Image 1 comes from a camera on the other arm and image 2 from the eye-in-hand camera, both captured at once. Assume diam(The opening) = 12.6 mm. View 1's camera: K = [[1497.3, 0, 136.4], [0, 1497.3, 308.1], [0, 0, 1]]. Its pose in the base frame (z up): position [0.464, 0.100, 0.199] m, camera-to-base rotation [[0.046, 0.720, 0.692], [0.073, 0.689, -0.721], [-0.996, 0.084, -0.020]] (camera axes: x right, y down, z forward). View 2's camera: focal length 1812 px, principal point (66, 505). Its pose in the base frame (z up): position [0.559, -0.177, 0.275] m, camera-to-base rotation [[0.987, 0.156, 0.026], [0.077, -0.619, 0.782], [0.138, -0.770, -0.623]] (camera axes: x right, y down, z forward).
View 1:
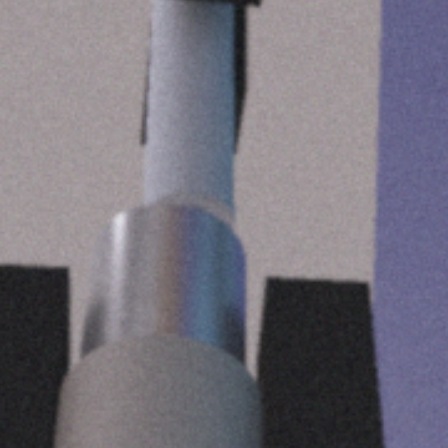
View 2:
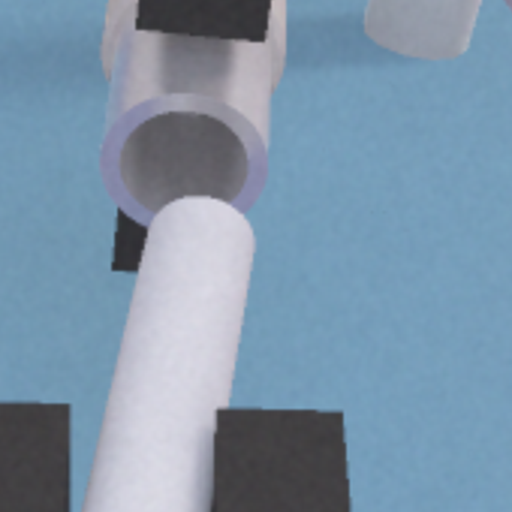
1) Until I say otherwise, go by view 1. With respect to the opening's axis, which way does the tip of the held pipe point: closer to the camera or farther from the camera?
Farther

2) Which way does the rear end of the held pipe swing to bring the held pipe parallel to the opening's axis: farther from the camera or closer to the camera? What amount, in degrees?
Farther, 5 deg

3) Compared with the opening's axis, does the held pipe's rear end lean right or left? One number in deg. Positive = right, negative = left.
-1

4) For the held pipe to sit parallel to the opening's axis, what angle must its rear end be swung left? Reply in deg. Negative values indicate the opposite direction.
-1

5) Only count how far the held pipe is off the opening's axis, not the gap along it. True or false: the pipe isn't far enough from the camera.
False

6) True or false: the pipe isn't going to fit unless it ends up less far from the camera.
True
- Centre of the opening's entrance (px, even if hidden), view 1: (168, 263)
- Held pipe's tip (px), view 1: (188, 224)
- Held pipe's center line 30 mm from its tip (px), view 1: (191, 51)
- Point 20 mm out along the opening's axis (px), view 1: (173, 146)
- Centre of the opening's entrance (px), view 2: (183, 166)
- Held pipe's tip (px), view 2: (201, 241)
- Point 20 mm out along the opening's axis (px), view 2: (173, 294)
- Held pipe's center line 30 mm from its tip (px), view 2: (158, 452)
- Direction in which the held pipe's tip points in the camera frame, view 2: [0.17, -0.69, 0.71]
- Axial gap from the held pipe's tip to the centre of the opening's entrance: 9.1 mm
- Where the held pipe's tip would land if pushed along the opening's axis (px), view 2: (204, 186)
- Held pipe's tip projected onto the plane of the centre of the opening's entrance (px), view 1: (186, 280)
